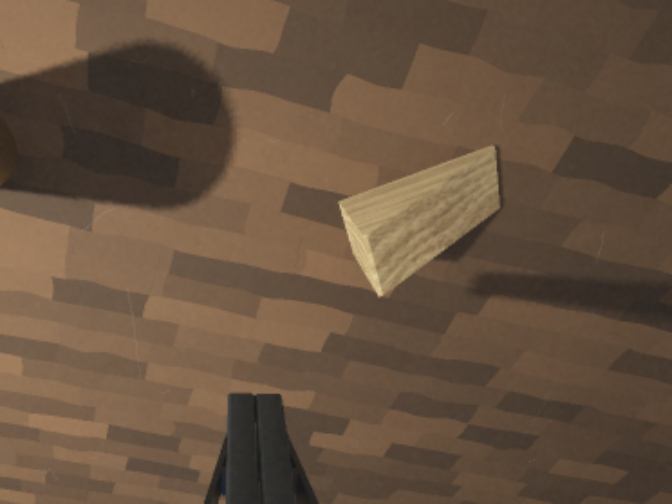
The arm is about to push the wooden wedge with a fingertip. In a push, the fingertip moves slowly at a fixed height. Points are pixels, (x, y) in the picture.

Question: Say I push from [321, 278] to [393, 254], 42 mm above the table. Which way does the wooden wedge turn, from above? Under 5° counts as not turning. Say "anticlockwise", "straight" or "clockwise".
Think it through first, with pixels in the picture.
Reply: In the picture, it goes mostly right.
The center of mass is at [407, 222]. Projected to the push's height, it's at [428, 242].
The push's line passes through the center of mass.
Pushing right, through the center of mass, slides it with almost no turn.
Answer: straight
